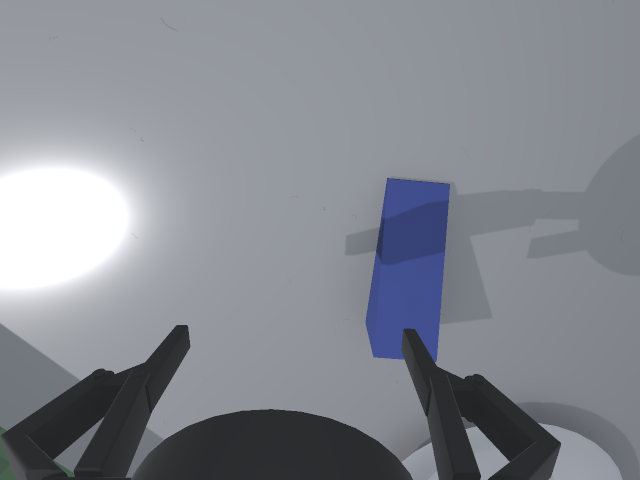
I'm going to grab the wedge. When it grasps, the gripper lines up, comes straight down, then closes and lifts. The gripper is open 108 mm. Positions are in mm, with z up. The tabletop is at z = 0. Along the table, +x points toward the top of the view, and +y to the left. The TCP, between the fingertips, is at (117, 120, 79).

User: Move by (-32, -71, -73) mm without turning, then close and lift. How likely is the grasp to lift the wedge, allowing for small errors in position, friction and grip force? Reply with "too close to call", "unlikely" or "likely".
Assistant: likely
